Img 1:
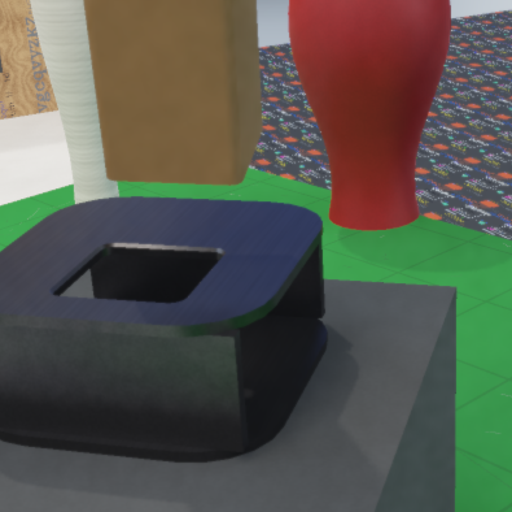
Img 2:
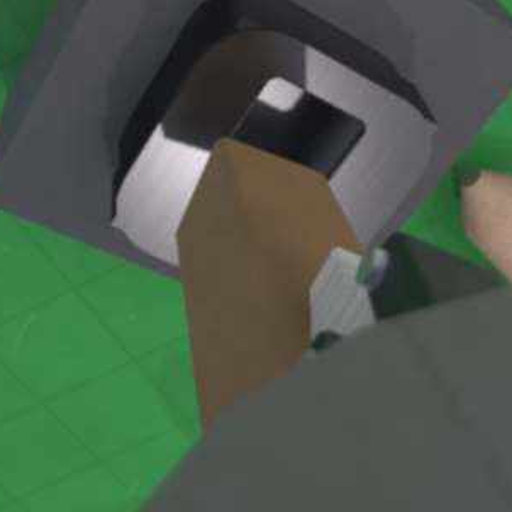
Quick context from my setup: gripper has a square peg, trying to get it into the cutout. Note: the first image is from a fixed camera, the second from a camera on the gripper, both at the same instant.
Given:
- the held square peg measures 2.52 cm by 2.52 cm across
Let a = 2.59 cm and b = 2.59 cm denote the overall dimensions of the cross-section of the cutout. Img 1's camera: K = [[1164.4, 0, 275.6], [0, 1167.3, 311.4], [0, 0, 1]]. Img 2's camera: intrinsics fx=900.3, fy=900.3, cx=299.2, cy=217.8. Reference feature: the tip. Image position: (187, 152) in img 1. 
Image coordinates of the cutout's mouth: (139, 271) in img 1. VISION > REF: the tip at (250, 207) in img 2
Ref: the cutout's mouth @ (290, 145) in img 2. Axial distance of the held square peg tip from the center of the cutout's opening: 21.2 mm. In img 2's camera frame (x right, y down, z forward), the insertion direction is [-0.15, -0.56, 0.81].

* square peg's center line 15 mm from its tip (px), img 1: (180, 76)
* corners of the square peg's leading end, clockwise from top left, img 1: (138, 121), (264, 125), (241, 185), (103, 180)
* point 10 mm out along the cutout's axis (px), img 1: (134, 221)
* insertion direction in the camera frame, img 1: [0.06, 0.91, 0.41]
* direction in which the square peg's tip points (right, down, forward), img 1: [0.04, 0.83, 0.55]
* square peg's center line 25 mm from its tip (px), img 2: (268, 262)
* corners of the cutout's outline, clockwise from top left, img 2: (274, 75), (367, 126), (306, 209), (213, 165)
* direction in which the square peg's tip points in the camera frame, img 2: [-0.18, -0.42, 0.89]
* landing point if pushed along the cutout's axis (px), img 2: (240, 157)
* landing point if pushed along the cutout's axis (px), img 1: (196, 257)
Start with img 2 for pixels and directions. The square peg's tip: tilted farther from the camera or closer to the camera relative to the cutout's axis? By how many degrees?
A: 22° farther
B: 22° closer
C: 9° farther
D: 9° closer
C
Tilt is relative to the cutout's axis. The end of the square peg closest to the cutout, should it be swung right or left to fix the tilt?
It should be swung right.
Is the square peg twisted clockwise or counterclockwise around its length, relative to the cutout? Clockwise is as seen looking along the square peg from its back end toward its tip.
counterclockwise
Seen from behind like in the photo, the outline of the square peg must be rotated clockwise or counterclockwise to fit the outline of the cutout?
clockwise
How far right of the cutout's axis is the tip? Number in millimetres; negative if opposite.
-12
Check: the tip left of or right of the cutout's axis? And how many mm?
12 mm left
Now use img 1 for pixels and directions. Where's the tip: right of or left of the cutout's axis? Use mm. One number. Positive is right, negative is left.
11
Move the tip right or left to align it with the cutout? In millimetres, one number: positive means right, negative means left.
-11
